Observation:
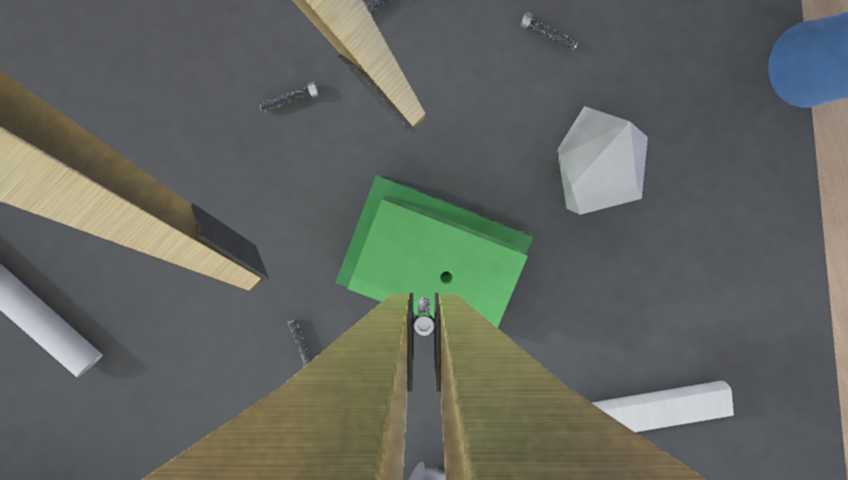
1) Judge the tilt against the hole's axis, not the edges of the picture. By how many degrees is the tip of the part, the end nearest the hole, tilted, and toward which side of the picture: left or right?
2° to the right
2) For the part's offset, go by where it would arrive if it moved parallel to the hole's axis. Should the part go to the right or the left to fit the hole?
It should go to the right.
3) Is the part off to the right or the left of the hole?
It's off to the left.
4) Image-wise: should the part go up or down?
Up
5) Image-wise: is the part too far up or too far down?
Too far down
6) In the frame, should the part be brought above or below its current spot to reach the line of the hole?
Above
